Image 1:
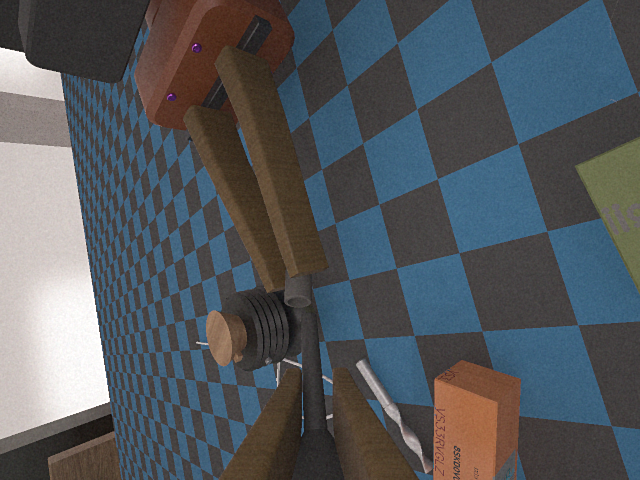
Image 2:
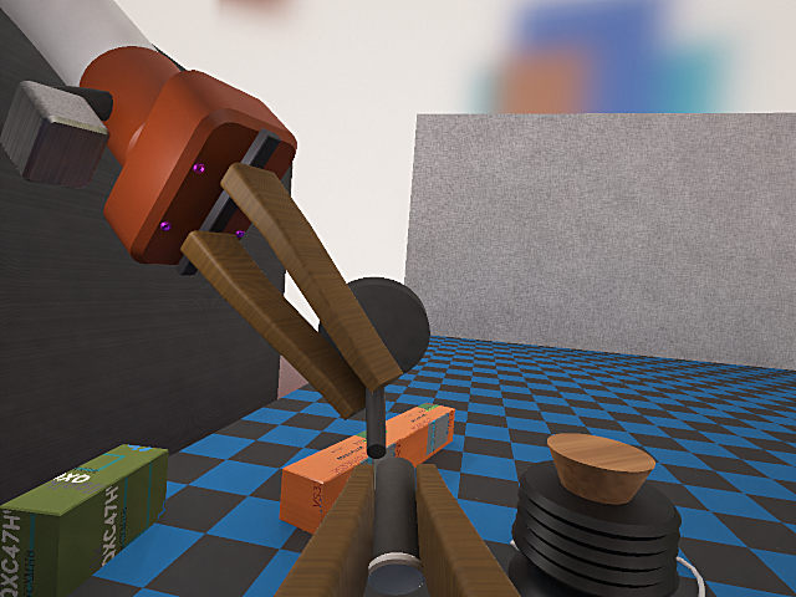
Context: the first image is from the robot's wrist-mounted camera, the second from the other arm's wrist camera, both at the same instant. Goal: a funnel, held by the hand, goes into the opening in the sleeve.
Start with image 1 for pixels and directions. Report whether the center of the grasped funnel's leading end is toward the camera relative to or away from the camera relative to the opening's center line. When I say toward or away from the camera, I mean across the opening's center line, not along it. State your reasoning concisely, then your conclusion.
Image 1: tip at [308, 315], opening at [298, 302]
Image 2: tip at [376, 451], opening at [395, 469]
Let g be the gap along the axis, d the offset away from image 1's camera, and s the offset to the right in image 1
s ≈ 4.8 mm
In image 1 it looks 5.9 mm out along the axis: 0.91 g + 0.42 d - 0.01 s = 5.9
In image 2 it looks -6.6 mm across the axis (right is positive): 0.8 d - 0.6 s = -6.6
Solving: g = 8.7 mm, d = -4.6 mm
Answer: Toward
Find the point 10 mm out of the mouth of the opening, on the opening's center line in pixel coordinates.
[297, 322]
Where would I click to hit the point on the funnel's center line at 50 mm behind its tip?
[316, 446]
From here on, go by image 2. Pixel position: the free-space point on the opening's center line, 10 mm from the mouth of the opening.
[395, 446]
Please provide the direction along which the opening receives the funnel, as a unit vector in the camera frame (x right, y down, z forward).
[0.01, 0.48, -0.88]
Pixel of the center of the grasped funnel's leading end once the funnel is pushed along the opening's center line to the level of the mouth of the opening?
[375, 471]
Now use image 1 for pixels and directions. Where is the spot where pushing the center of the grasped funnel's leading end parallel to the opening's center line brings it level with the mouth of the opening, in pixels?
[308, 297]
